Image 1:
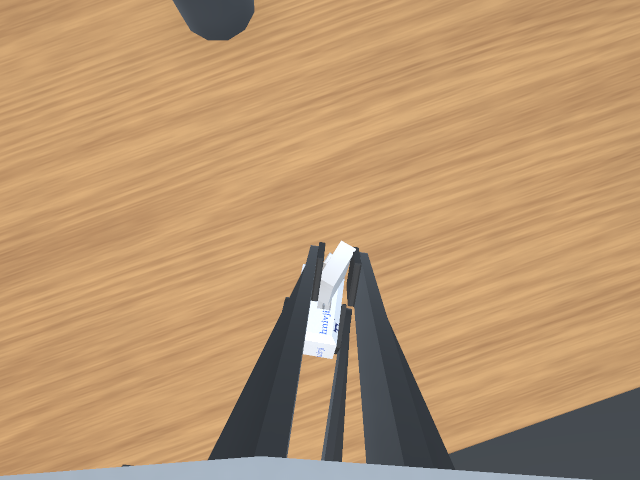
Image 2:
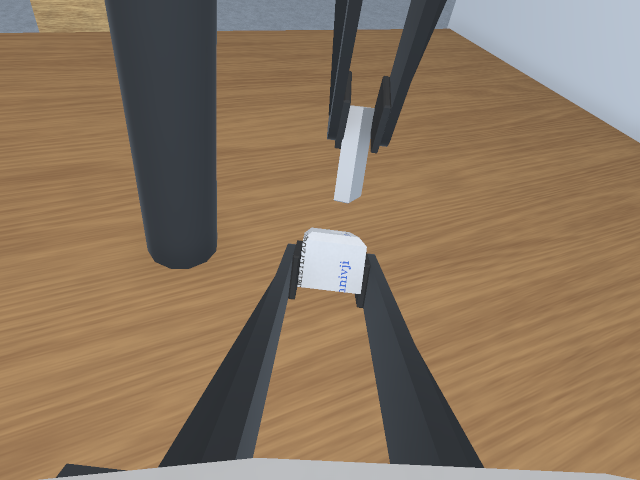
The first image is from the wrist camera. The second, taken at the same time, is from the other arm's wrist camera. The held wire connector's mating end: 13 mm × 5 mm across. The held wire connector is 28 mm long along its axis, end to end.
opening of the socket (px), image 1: (325,294)
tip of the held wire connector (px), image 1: (330,287)
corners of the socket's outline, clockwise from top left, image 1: (321,279), (334,281), (330,310), (316,308)
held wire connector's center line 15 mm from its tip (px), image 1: (333,275)
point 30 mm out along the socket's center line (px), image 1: (334,251)
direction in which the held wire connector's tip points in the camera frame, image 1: [-0.05, 0.38, 0.92]
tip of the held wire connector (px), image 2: (347,198)
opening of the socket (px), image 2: (339,232)
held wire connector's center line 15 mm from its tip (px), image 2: (354,151)
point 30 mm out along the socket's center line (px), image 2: (350,141)
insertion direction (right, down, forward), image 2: [-0.12, 0.99, 0.07]
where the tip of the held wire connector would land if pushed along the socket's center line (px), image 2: (343,233)
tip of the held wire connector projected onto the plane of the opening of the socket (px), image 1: (327,302)

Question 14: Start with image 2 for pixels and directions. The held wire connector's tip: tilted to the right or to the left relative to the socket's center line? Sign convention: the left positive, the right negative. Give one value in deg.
1.2

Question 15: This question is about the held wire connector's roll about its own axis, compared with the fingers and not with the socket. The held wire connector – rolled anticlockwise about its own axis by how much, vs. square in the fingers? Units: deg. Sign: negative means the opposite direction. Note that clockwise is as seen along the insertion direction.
-22.9

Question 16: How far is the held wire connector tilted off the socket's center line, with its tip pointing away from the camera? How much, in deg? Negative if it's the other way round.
15.0

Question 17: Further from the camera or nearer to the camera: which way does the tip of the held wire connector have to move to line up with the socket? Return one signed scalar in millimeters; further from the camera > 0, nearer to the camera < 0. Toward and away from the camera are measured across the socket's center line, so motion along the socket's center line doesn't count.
3

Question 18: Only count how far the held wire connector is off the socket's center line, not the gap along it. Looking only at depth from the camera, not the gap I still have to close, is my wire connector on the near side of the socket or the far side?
It's on the near side.

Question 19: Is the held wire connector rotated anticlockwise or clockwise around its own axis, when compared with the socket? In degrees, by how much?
21.5° clockwise

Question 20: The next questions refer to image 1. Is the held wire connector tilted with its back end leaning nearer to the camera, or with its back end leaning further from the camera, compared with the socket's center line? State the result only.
nearer
